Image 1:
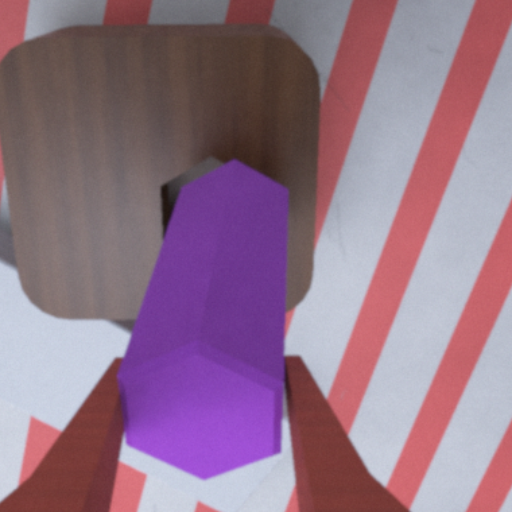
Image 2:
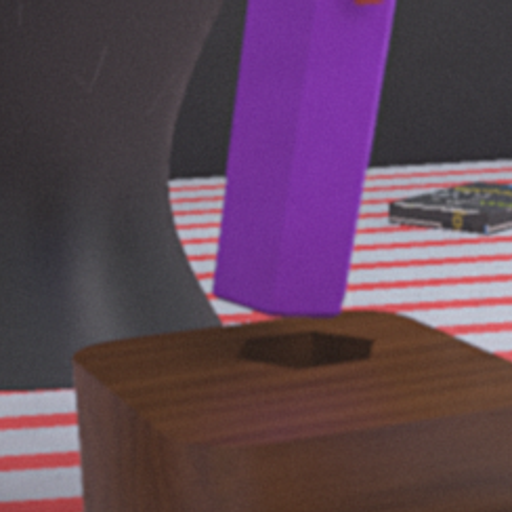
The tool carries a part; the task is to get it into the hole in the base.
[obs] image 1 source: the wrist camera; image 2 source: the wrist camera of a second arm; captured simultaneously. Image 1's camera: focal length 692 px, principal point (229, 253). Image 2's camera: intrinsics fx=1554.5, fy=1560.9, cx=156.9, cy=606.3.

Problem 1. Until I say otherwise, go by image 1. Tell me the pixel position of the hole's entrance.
(212, 213)
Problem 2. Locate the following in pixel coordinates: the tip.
(235, 213)
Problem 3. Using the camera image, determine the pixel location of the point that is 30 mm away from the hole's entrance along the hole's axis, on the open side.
(209, 265)
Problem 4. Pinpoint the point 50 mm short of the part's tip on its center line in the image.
(211, 358)
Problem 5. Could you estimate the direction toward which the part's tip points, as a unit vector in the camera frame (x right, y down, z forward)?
[0.08, -0.50, 0.86]
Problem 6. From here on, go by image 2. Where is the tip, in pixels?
(278, 300)
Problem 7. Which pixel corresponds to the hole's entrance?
(305, 349)
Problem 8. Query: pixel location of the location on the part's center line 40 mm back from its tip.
(313, 64)
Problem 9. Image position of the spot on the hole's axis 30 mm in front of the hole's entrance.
(304, 174)
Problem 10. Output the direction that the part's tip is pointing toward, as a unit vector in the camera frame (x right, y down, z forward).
[-0.11, 0.89, 0.44]
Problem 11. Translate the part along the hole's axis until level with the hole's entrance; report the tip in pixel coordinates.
(279, 344)
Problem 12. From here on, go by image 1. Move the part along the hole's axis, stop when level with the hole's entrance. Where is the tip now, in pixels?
(235, 202)
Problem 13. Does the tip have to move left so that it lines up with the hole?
Yes
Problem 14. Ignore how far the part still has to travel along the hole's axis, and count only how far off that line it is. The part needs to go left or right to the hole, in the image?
Left
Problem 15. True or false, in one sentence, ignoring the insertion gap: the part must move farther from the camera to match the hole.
True, it must move farther from the camera.
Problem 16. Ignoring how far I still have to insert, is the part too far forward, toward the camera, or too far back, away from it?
It's too far forward.
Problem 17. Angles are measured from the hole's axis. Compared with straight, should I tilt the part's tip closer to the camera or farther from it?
Farther from the camera.
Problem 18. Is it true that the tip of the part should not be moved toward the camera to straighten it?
Yes
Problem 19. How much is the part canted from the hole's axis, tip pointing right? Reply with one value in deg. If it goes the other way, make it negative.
+4.9
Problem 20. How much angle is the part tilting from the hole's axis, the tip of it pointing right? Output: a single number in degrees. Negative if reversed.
+4.9
